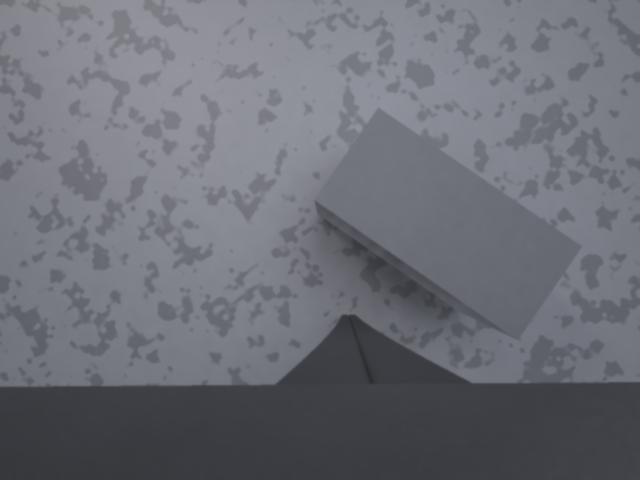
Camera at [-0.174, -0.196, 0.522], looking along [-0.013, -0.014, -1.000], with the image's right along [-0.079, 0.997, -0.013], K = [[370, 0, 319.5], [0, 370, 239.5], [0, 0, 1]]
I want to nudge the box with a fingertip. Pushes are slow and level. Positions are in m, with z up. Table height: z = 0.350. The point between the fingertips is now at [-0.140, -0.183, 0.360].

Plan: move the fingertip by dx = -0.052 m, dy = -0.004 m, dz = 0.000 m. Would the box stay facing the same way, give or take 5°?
No

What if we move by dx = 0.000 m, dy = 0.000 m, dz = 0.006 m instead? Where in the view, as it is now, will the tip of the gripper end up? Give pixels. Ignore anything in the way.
[349, 328]

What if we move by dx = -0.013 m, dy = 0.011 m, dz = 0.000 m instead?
[375, 296]

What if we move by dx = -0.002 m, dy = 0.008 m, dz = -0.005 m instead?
[365, 320]
